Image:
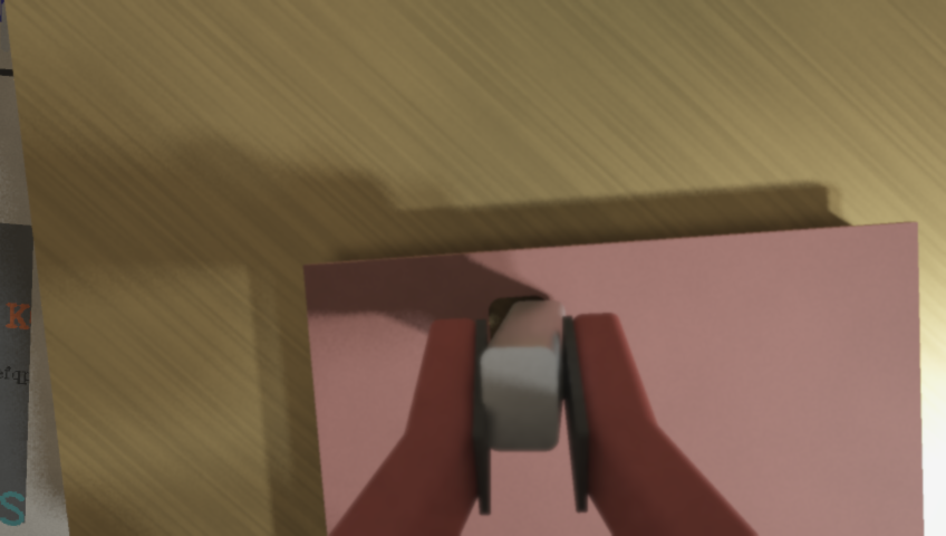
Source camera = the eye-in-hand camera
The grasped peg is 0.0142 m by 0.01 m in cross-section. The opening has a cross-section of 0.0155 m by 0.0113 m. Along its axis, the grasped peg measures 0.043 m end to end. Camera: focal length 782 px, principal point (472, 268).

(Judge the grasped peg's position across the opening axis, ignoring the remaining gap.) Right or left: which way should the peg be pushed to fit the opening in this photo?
It should be pushed to the left.
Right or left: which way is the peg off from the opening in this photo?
It's off to the right.
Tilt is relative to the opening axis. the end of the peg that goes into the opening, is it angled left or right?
right
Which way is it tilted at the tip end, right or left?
right
